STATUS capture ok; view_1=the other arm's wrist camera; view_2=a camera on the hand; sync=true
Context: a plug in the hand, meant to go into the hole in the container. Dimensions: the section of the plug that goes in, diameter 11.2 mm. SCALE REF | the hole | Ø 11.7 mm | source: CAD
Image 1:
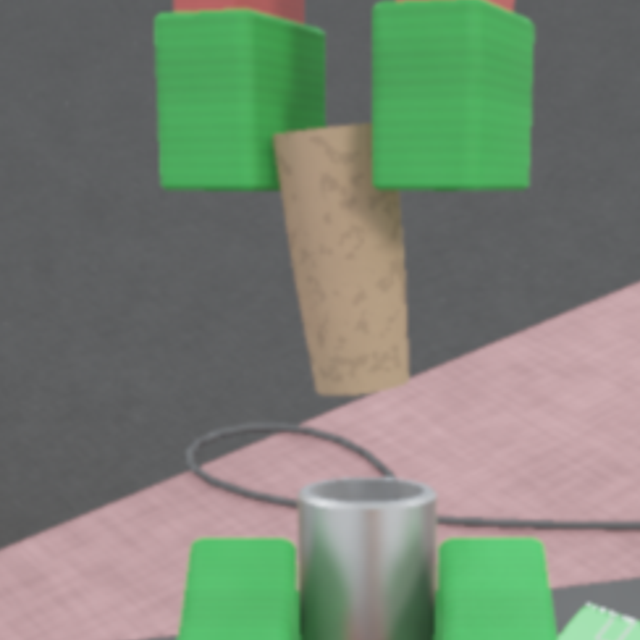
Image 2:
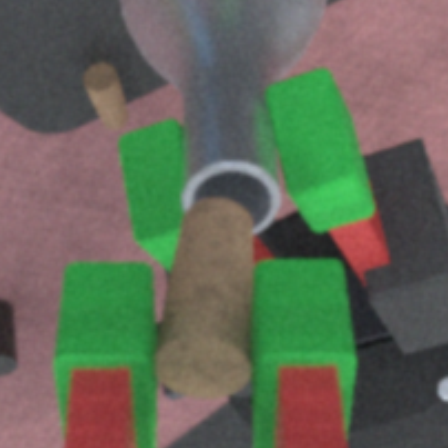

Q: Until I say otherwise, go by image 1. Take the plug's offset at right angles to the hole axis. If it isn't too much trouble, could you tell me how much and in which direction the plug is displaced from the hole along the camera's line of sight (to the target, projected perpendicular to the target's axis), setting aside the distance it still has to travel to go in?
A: 4.9 mm away from the camera
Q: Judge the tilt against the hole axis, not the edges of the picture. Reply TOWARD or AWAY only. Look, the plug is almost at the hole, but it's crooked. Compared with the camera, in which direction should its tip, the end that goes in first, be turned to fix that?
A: TOWARD
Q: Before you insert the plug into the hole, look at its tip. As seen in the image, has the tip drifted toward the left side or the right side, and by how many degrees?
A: The right side, 6.4 degrees
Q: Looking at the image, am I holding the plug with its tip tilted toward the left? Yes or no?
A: No
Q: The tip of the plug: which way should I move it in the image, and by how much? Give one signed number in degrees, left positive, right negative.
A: 6.4°
